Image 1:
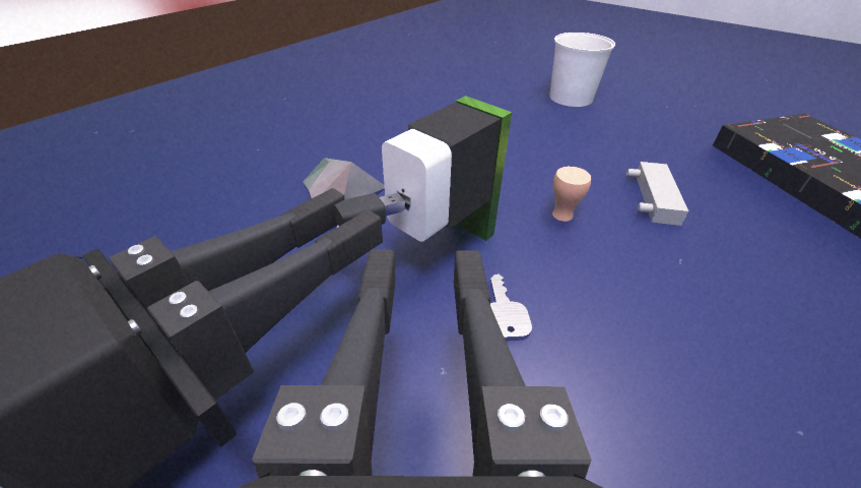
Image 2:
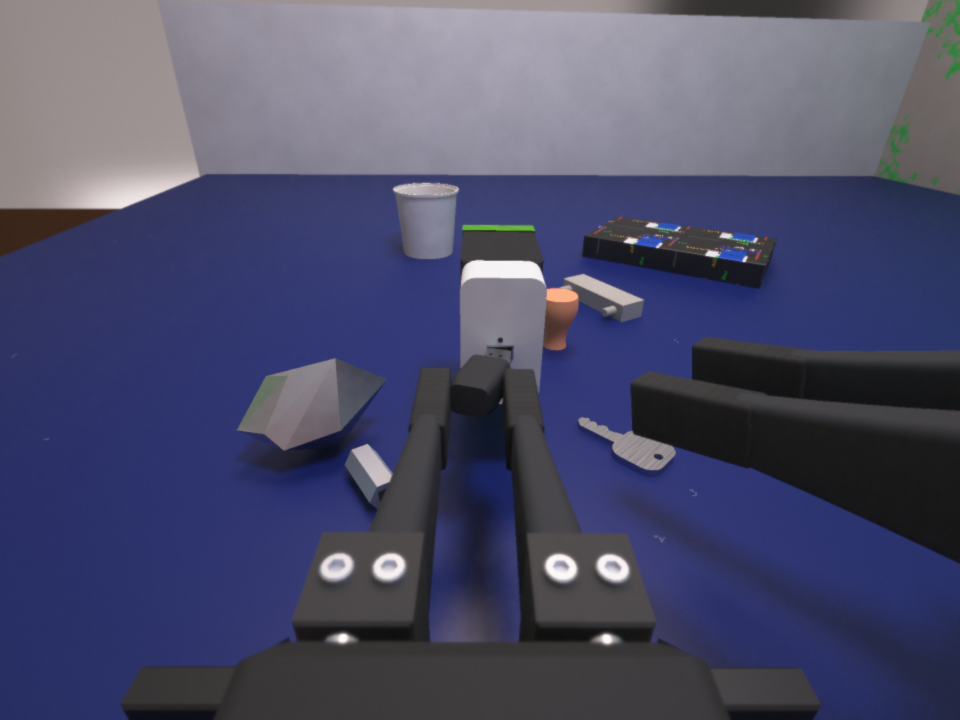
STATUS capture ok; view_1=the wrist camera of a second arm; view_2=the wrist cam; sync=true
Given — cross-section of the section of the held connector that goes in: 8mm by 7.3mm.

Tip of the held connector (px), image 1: [401, 202]
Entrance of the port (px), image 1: [403, 201]
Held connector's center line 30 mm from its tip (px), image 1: [345, 216]
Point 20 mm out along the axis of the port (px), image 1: [374, 219]
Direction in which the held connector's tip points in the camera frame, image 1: [0.87, -0.27, 0.42]
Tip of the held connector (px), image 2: [500, 358]
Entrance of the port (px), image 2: [499, 356]
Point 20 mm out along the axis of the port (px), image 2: [501, 385]
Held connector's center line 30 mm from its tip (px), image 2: [472, 396]
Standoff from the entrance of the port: 2 mm
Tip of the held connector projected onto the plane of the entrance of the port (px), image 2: [499, 356]
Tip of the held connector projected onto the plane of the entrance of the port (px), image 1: [403, 201]
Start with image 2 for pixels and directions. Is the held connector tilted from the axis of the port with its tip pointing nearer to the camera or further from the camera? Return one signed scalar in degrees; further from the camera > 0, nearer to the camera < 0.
6
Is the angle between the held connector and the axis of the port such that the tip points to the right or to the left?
Right
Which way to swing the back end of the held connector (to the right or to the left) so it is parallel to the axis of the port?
Right
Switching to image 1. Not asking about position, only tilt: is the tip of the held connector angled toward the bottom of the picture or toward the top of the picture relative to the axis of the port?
Down
